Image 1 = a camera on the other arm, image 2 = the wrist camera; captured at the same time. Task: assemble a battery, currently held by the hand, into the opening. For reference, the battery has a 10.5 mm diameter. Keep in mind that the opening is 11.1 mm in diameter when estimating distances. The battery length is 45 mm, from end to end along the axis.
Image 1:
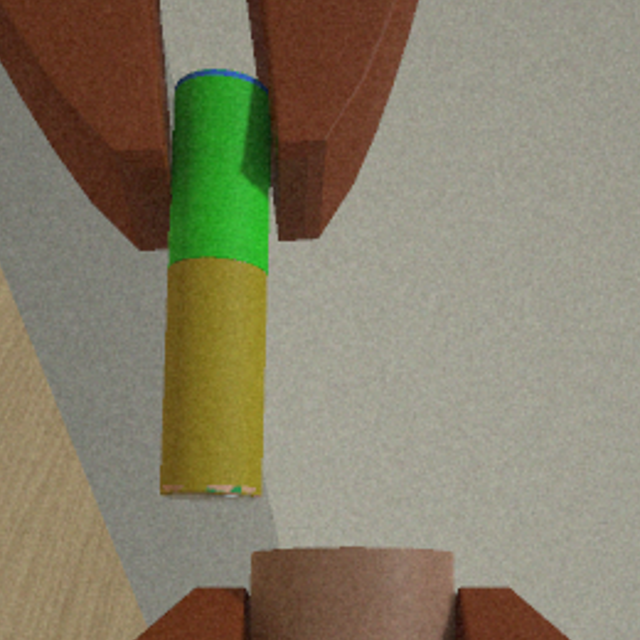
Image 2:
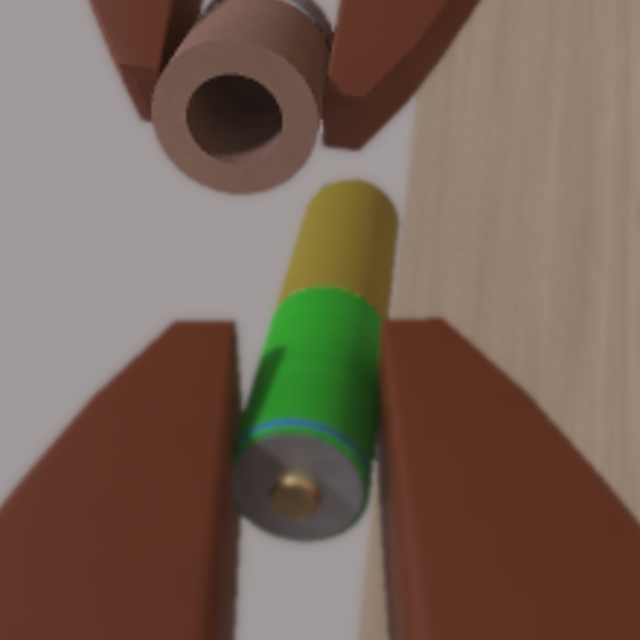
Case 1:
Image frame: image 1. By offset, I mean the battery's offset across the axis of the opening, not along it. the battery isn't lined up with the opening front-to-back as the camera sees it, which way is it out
back, away from the camera

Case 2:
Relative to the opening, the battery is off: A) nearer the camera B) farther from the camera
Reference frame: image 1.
B
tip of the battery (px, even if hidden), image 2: [351, 220]

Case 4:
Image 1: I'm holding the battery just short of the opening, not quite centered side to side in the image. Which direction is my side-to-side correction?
Rightward.

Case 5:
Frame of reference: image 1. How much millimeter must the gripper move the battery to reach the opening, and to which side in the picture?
14.1 mm to the right
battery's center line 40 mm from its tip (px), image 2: [304, 452]
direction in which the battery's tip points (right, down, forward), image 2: [0.13, -0.41, 0.90]
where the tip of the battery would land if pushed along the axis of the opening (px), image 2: [356, 193]
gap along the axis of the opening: 6.2 mm
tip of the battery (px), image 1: [210, 498]
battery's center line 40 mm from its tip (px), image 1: [222, 128]
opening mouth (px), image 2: [234, 120]
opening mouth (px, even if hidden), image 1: [352, 554]
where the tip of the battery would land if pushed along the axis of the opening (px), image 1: [209, 558]
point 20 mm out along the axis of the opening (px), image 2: [196, 205]

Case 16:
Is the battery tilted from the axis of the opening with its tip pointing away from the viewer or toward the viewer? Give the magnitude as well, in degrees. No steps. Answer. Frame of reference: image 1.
away, 4 deg
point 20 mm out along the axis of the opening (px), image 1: [352, 350]
